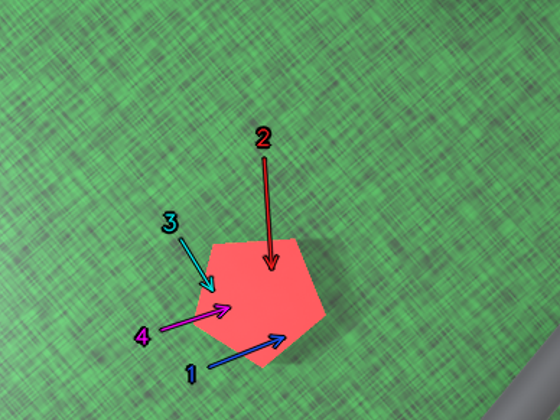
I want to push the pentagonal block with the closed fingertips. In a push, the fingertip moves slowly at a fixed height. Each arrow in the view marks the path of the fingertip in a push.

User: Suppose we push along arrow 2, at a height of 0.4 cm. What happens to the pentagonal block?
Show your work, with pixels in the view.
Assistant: The push goes from (264, 158) to (271, 268).
In the view, it goes mostly down.
The center of mass is at (256, 297).
The push's line passes right of the center of mass.
Pushing down, right of the center of mass, turns it clockwise.
Answer: It slides, and turns clockwise by about 10° (seen from above).
